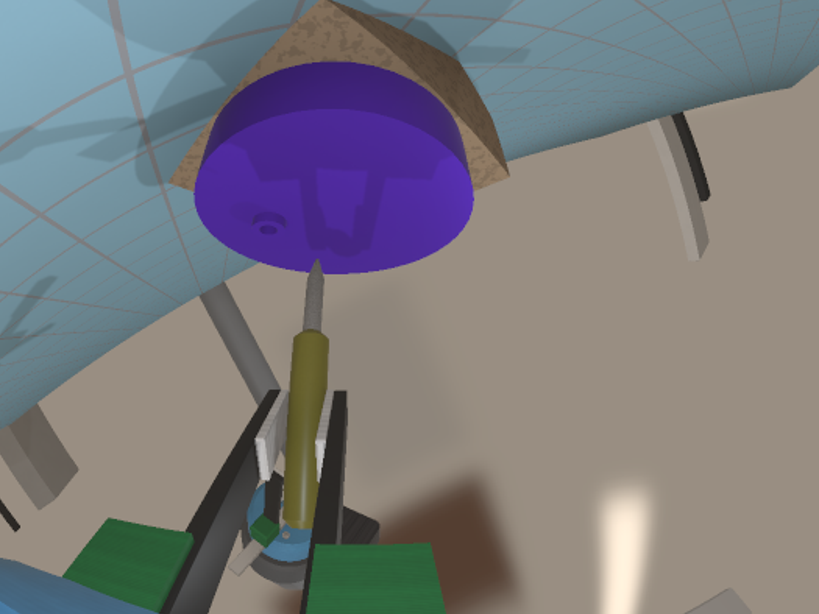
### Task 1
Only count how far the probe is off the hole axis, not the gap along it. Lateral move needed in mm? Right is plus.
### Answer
-15.9 mm
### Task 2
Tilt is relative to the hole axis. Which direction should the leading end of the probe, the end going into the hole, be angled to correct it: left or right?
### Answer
left
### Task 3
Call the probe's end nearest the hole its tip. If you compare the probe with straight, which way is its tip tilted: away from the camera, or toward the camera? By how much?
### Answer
Away from the camera, 10 degrees
